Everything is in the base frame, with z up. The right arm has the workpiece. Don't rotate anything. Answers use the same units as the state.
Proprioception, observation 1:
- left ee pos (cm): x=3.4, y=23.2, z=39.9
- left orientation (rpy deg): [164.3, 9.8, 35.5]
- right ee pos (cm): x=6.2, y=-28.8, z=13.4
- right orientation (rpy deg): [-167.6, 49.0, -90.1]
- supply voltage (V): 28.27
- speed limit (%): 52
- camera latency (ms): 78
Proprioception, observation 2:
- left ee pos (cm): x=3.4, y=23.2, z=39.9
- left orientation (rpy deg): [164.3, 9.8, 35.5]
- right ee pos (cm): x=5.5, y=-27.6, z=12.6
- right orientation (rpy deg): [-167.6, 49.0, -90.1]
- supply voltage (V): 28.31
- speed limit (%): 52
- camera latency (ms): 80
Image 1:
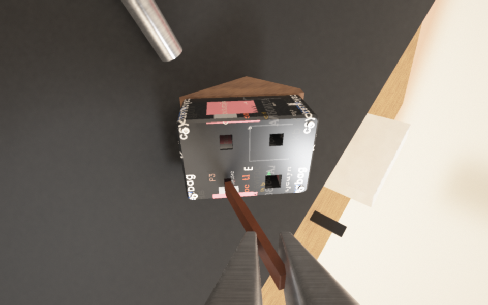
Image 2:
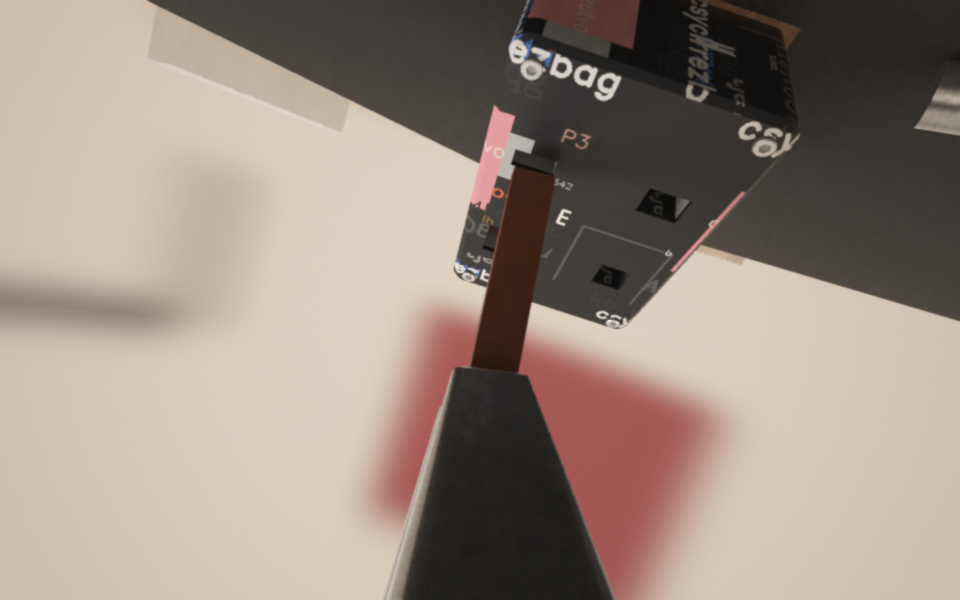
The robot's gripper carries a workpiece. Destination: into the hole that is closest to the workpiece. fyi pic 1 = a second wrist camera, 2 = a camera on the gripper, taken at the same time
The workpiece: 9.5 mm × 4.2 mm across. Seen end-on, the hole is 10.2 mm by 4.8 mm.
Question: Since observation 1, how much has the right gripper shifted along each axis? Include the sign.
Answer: x=-0.7, y=1.2, z=-0.8
